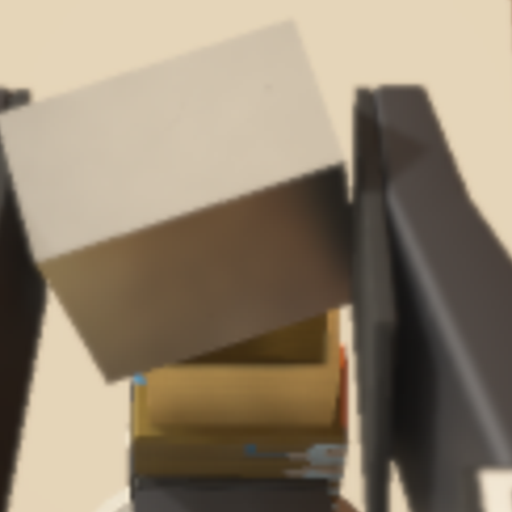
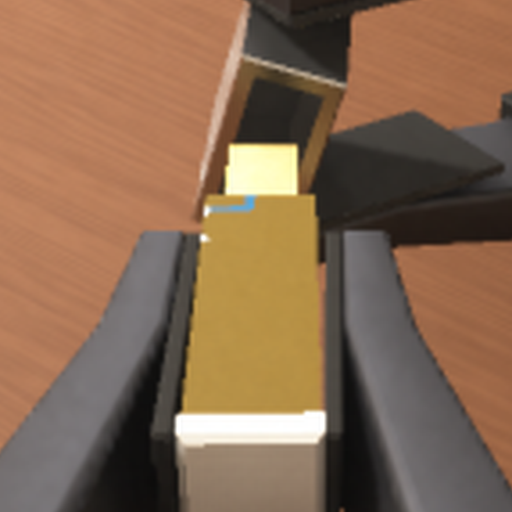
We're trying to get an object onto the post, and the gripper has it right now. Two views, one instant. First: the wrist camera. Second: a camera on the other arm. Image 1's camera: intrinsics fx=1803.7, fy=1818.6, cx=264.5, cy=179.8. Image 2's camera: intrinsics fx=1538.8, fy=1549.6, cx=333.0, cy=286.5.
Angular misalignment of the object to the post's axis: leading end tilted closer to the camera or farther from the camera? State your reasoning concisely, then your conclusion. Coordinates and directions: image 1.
Leading end at (216, 279)
20 mm back along its center line: (184, 187)
If it were straight, that would be at (216, 172)
The difference has a component of 14.6 px closer to the camera
At about 11.52 px/mm, that's 14.6 / 11.52 = 1.3 mm
Its rear end leans asin(1.3 / 20) = 4° that way, so its leading end points farther from the camera
Answer: farther

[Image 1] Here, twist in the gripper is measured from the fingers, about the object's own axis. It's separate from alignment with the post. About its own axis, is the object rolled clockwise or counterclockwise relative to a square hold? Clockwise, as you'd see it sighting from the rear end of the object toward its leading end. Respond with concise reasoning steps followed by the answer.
Across its leading end, its midline runs from (90, 321) to (343, 238)
Square in the fingers, that would run from (85, 284) to (349, 274)
So it's rolled about 17° counterclockwise
Answer: counterclockwise

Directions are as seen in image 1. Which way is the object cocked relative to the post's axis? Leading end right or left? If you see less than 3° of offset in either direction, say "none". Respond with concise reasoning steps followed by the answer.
Leading end at (216, 279)
20 mm back along its center line: (184, 187)
If it were straight, that would be at (216, 172)
The difference has a component of 31.8 px left
At about 12.91 px/mm, that's 31.8 / 12.91 = 2.5 mm
Its rear end leans asin(2.5 / 20) = 7° that way, so its leading end points right
Answer: right

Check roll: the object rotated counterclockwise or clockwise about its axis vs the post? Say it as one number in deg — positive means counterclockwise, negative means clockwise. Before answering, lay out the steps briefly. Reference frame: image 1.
Across its leading end, its midline runs from (90, 321) to (343, 238)
Matched to the post, that would run from (85, 285) to (349, 274)
So it's rolled about 17° counterclockwise
Answer: 17

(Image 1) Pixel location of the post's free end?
(242, 333)

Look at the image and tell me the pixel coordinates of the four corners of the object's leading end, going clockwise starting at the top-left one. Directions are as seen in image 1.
(72, 259), (321, 177), (365, 300), (108, 386)

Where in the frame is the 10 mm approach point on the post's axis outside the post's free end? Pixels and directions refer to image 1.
(244, 289)

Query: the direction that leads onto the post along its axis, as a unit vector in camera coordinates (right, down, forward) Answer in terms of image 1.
[-0.02, 0.46, 0.89]

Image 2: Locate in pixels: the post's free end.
(265, 222)

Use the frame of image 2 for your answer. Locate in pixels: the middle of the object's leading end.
(266, 156)

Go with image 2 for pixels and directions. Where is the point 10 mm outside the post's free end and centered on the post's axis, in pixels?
(266, 182)

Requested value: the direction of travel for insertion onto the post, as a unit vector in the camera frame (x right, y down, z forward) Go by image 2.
[0.02, 0.49, -0.87]

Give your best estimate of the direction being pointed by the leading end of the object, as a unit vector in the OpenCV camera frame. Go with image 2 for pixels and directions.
[-0.04, 0.60, -0.80]

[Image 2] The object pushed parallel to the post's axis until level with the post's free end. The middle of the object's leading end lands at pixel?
(264, 202)

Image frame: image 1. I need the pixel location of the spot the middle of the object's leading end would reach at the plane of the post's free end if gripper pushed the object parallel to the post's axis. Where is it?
(216, 333)

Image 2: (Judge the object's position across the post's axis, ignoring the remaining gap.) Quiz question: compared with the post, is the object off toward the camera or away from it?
Toward it

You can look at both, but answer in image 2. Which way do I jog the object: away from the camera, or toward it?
away
